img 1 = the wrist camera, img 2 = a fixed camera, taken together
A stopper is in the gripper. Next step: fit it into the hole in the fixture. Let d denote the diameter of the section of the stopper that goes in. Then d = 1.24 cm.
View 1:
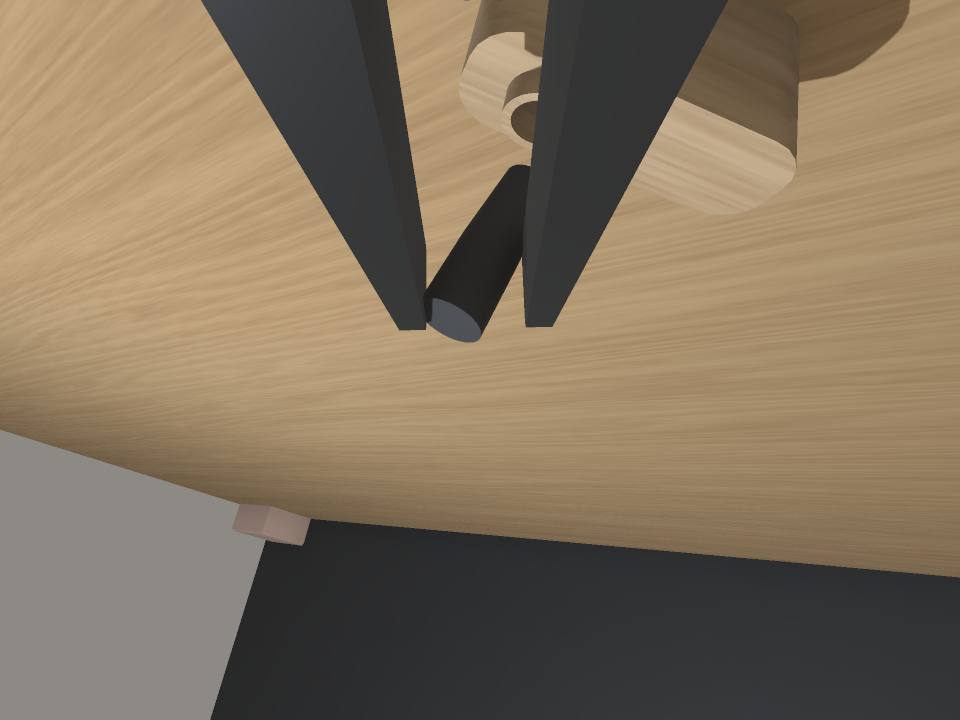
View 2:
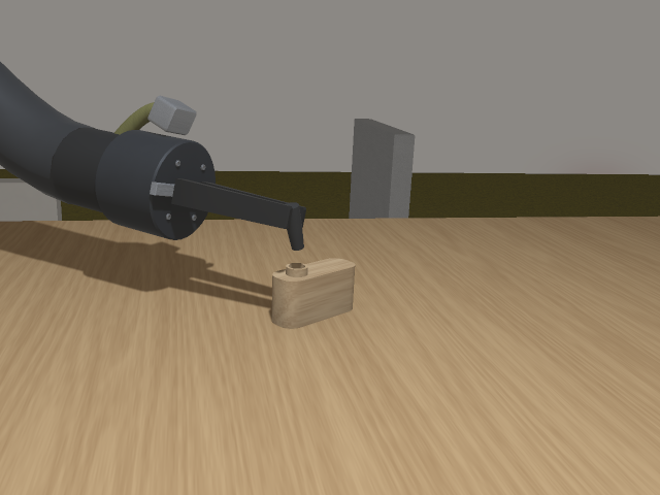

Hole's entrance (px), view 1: (541, 123)
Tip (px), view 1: (528, 183)
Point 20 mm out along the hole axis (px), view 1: (525, 201)
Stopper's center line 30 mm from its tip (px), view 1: (463, 295)
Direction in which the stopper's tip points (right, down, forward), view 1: [0.43, -0.80, 0.41]
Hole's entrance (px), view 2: (297, 266)
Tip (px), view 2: (297, 247)
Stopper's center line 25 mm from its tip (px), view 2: (292, 219)
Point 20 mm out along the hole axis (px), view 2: (297, 241)
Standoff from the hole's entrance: 15 mm
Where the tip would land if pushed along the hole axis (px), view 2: (297, 266)
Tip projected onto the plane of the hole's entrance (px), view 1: (540, 125)
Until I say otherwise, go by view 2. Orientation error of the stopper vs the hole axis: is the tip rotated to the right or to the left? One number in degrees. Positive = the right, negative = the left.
+11
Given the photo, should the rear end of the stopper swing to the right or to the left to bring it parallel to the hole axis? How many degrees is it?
Right, 11 deg
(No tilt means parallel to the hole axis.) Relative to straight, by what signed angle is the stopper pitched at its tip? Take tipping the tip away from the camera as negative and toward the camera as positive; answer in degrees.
-11°
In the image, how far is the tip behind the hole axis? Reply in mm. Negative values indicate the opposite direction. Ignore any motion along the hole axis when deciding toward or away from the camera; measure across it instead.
0
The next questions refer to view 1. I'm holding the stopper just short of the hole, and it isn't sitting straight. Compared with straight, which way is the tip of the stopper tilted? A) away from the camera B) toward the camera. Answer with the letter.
A
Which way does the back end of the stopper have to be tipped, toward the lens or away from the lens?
Away from the lens
